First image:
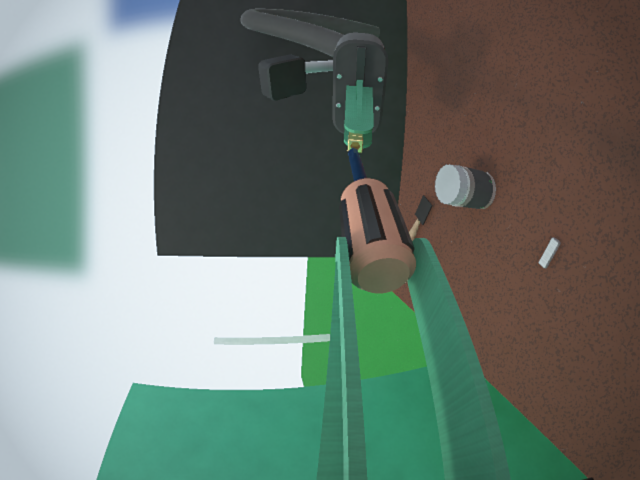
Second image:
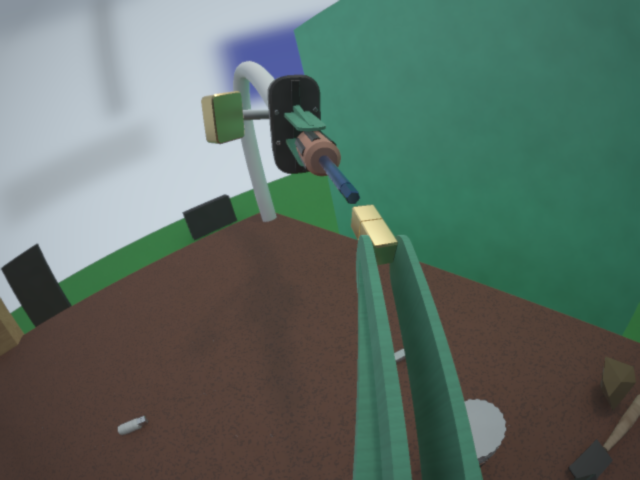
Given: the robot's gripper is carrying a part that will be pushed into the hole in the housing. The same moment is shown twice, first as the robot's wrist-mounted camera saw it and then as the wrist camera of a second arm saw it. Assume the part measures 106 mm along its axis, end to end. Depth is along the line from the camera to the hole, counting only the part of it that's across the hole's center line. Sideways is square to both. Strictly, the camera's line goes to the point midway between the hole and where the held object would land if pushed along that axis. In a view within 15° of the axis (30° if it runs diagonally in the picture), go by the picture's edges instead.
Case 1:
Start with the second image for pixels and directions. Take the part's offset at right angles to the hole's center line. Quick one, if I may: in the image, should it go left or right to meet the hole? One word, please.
left
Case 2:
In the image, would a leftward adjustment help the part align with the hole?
Yes
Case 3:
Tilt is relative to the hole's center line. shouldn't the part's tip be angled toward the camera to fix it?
no
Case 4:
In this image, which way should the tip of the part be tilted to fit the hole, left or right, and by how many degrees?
Left, 3 degrees
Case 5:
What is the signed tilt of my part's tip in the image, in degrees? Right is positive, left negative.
3°
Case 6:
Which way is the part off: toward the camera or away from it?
Toward the camera, 1 mm.
